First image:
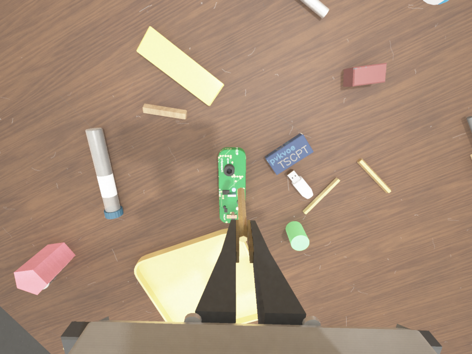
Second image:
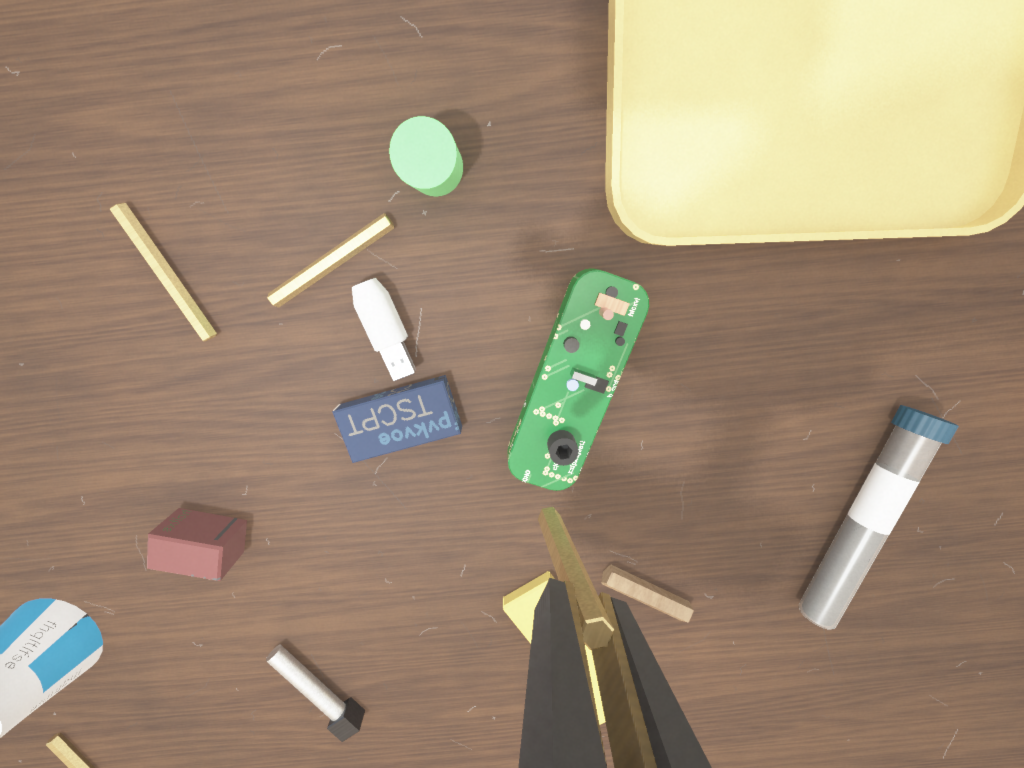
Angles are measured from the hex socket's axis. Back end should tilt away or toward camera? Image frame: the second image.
away
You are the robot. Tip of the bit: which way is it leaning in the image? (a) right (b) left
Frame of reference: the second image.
b
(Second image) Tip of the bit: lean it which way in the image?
Right
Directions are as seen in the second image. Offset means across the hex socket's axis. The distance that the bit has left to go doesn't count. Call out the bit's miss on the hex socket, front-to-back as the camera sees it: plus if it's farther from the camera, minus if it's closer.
-5.0 mm
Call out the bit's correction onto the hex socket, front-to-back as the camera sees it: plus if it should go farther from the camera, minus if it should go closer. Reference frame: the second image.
+5.0 mm
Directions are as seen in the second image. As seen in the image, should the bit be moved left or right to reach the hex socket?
Right
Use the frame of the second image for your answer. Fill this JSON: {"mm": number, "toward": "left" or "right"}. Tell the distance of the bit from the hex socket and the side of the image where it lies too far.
{"mm": 9.0, "toward": "left"}
